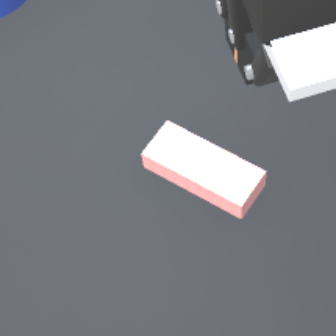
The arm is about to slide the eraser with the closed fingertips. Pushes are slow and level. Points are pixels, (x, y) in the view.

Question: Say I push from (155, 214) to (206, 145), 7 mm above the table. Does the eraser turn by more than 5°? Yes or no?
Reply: Yes
